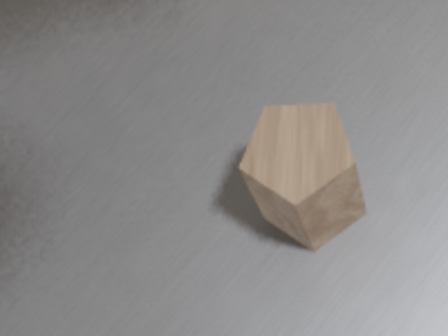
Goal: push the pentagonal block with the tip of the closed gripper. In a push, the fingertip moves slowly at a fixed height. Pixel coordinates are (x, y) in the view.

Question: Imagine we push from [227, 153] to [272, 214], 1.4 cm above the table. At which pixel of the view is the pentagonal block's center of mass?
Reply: [307, 175]

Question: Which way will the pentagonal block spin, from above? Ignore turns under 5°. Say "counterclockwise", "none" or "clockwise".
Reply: counterclockwise
